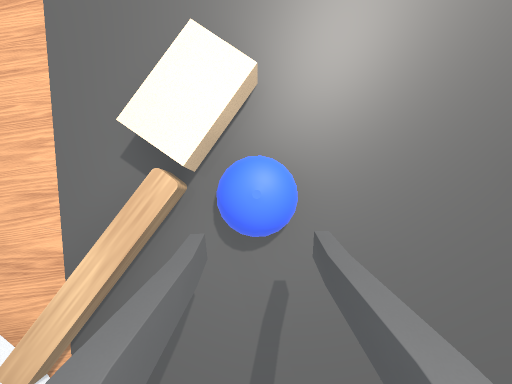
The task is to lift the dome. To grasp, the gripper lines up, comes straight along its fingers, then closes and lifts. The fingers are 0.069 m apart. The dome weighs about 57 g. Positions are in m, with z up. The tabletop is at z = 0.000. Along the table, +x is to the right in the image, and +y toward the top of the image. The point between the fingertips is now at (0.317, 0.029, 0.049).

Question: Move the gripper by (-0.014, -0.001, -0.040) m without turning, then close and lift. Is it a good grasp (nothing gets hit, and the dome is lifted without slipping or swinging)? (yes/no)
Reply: no
